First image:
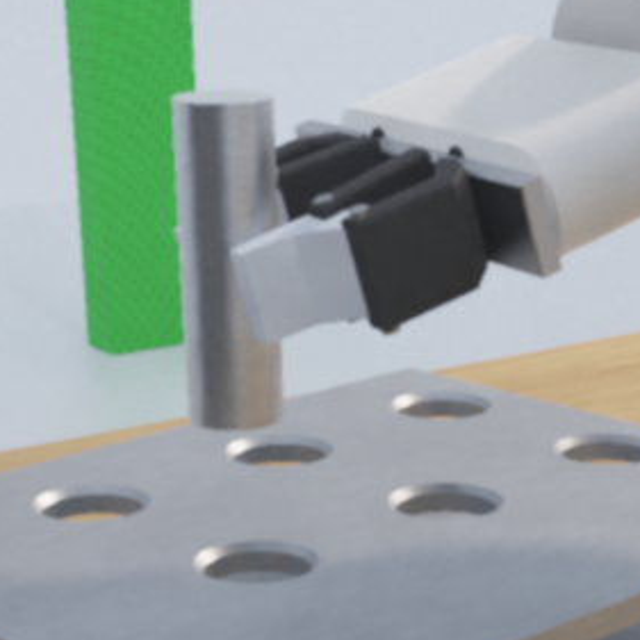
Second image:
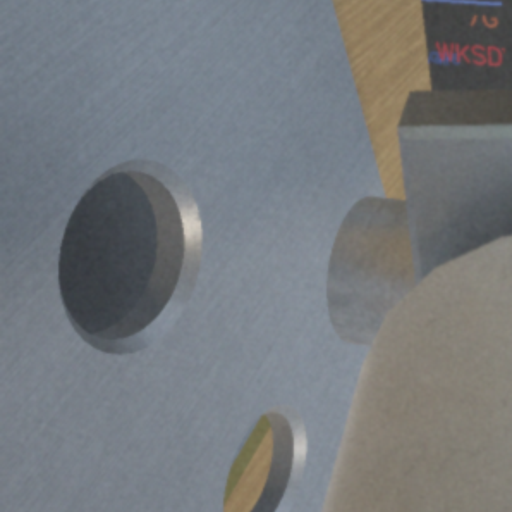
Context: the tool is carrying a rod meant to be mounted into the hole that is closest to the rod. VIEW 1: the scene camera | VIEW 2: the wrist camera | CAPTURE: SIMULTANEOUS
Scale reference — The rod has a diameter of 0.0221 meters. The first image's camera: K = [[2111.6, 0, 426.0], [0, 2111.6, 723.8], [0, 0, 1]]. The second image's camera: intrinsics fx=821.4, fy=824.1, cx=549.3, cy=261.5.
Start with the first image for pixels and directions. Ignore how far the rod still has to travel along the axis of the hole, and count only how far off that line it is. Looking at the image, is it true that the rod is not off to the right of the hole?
Yes
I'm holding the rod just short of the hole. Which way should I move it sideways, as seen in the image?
Right.
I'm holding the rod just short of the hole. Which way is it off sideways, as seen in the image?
Left.
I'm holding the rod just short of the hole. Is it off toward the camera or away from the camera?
It's off toward the camera.
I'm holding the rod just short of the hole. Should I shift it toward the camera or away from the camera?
I should shift it away from the camera.
